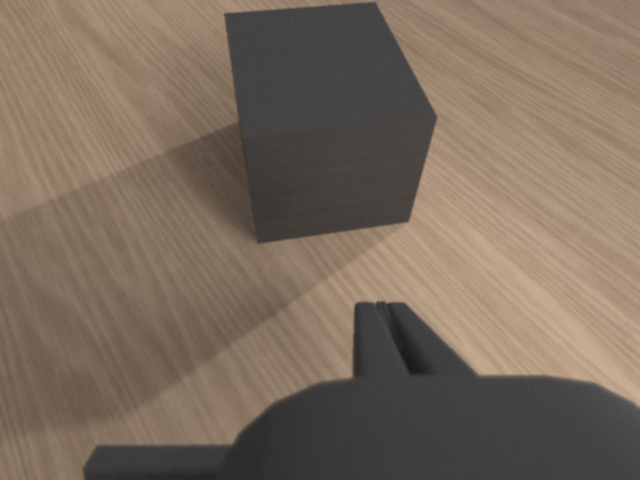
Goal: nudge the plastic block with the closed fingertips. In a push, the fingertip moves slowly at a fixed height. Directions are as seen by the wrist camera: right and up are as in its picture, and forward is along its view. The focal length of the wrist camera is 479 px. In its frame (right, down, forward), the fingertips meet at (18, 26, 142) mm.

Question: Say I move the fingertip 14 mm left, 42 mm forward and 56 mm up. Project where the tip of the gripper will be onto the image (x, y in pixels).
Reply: (329, 161)

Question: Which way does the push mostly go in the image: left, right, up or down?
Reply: up

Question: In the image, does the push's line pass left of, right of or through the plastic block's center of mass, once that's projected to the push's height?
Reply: Through it

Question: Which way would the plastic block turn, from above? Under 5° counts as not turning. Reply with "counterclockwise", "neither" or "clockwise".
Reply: neither

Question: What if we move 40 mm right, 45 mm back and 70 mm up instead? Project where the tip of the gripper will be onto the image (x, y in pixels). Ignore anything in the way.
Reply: (602, 20)

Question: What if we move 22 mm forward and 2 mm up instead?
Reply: (371, 310)
